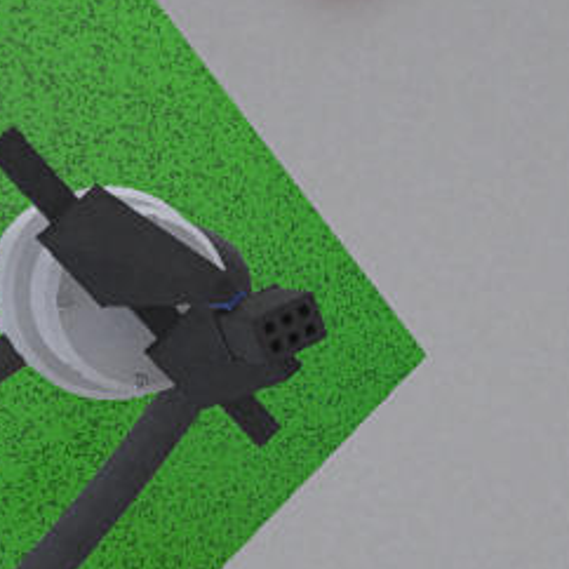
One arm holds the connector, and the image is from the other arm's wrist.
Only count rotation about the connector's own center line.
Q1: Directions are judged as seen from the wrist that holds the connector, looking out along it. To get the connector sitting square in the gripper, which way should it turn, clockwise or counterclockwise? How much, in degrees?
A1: clockwise, 19.3°

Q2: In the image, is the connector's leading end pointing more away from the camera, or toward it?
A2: toward
